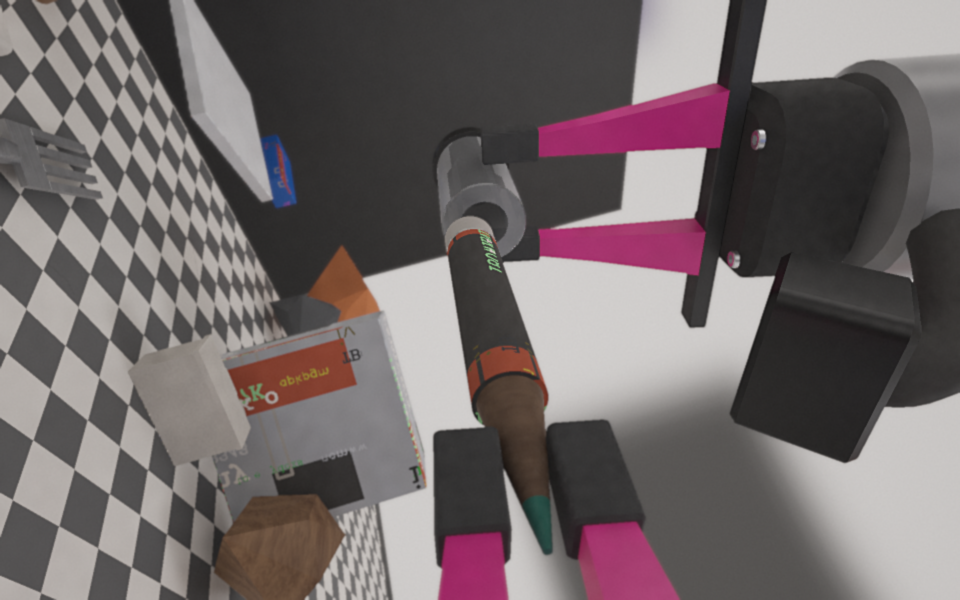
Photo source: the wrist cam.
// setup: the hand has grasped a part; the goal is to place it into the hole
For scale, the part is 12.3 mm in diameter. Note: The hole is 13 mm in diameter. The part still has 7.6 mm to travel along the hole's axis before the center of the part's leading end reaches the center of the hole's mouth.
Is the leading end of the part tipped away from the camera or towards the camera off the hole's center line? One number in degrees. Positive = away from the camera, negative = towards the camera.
+1.5

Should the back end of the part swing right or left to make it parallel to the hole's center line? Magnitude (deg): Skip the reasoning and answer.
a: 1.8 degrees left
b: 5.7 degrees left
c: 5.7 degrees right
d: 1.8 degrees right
a

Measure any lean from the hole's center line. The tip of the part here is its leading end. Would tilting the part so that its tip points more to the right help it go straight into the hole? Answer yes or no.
yes
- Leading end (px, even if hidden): (468, 237)
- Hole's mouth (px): (484, 224)
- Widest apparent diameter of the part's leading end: 40 px
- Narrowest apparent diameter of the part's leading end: 37 px
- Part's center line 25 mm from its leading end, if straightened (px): (477, 287)
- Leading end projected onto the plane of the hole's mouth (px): (466, 225)
